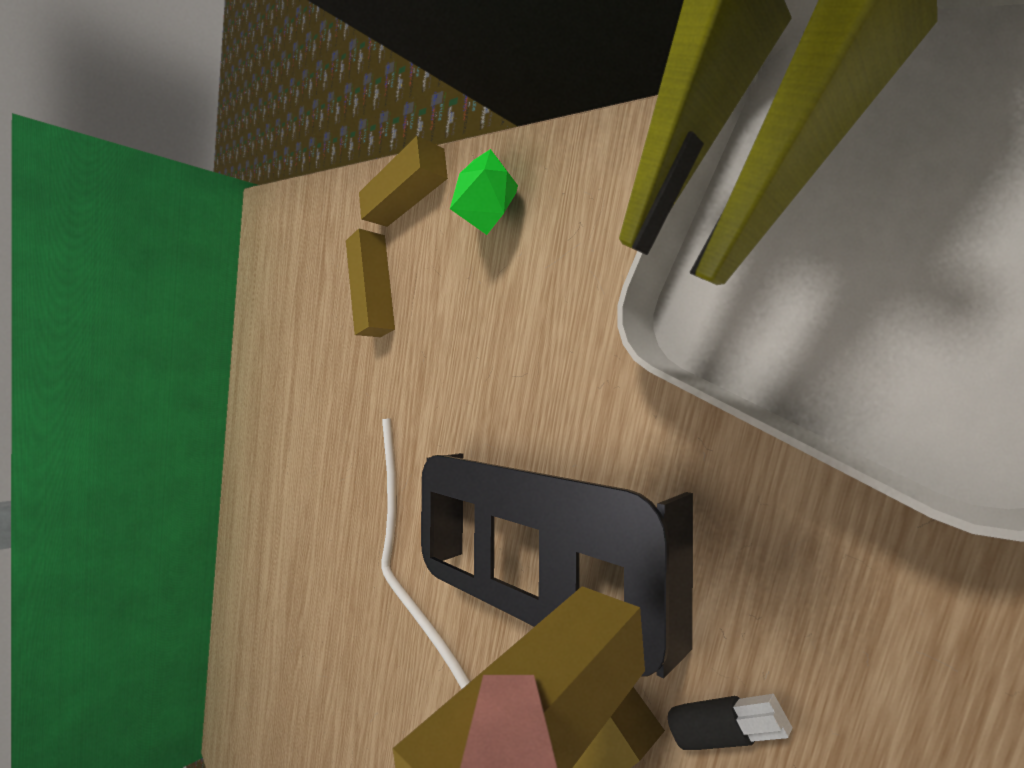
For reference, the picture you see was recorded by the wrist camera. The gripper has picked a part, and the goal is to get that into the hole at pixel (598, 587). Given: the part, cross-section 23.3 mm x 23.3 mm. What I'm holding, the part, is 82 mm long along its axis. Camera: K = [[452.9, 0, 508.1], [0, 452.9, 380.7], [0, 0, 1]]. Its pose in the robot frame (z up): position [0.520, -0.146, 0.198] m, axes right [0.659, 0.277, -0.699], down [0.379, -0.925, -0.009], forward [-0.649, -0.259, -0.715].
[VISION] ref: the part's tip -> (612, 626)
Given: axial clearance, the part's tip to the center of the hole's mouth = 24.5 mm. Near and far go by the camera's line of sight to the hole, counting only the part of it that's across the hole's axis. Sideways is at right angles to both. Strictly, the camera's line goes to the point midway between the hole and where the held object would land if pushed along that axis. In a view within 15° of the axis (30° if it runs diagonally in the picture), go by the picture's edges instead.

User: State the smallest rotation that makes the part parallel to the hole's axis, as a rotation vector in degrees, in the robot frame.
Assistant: [-8, -5, 0]
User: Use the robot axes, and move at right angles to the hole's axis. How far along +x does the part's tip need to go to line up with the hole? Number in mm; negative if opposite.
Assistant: -19.8
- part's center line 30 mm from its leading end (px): (562, 679)
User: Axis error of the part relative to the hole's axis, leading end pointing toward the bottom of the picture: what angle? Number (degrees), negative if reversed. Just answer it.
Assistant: -8
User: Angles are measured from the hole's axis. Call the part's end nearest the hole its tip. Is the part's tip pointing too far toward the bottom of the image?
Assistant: No
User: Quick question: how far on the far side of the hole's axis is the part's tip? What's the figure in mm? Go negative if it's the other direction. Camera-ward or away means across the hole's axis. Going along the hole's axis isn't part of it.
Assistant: -16.5
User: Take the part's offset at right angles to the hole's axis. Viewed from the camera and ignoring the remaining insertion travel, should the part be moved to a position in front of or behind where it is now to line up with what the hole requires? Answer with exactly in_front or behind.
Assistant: behind
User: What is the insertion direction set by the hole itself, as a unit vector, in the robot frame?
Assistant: [0.00, 0.00, -1.00]
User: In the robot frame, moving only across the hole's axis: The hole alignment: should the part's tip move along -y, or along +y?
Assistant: -y
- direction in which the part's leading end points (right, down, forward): [0.68, -0.15, 0.72]
